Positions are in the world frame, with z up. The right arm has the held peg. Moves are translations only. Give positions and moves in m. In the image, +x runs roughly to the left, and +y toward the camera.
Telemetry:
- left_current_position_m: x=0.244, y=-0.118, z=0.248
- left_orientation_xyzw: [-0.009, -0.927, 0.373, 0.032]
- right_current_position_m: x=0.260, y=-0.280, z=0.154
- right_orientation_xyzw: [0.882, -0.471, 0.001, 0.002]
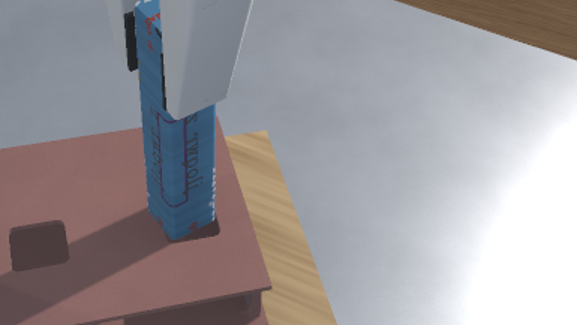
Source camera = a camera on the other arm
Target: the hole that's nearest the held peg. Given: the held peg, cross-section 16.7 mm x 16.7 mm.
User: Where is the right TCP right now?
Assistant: x=0.260, y=-0.280, z=0.154
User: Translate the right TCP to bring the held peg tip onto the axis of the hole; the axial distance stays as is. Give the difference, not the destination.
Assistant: x=-0.003, y=0.002, z=0.000
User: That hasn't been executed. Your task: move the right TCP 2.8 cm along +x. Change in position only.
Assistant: x=0.028, y=0.000, z=0.000
